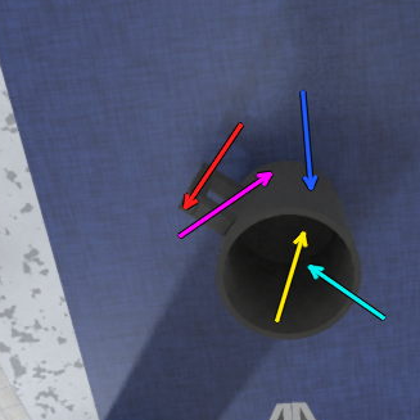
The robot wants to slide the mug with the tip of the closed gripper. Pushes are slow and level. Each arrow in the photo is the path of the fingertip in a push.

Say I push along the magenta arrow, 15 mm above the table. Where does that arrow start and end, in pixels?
From [180, 235] to [270, 174]

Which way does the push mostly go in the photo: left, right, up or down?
right

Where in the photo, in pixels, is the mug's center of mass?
[278, 231]

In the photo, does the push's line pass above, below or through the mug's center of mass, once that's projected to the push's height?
Above it

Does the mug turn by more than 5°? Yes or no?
Yes
